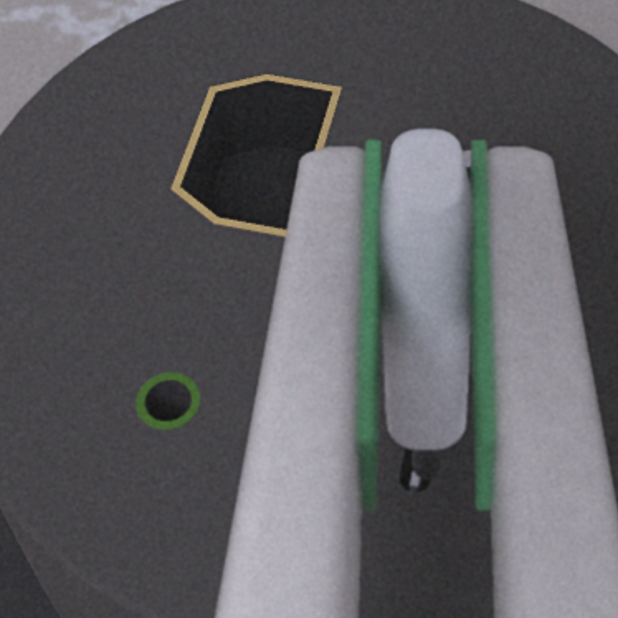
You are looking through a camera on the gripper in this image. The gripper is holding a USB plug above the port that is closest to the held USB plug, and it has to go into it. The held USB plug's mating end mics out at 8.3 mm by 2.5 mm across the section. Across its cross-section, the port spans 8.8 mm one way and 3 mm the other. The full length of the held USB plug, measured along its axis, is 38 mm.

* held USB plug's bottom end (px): [426, 440]
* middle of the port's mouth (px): [420, 450]
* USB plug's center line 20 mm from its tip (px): [426, 315]
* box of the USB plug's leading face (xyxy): [412, 401, 439, 479]
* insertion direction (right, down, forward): [-0.04, 0.60, 0.80]
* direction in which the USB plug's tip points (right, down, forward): [0.00, 0.66, 0.75]
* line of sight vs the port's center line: 25.4 degrees
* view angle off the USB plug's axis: 29.9 degrees
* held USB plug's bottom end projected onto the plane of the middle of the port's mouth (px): [424, 461]
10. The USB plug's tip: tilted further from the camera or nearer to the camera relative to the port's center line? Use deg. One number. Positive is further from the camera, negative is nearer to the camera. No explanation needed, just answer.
-3.9
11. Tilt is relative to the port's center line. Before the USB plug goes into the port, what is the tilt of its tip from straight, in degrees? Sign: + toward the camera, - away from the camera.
+3.9°
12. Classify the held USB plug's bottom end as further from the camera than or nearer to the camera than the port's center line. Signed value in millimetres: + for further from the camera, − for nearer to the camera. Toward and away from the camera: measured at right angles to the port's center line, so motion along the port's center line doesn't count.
-1.1
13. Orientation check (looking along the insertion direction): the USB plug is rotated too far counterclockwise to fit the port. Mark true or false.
True
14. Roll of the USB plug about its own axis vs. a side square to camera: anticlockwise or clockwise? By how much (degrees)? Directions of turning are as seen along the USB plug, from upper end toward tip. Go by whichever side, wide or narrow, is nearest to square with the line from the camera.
0.0 degrees
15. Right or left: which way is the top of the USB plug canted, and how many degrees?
Left, 2.6 degrees
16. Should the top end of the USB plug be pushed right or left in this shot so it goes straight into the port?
Right.
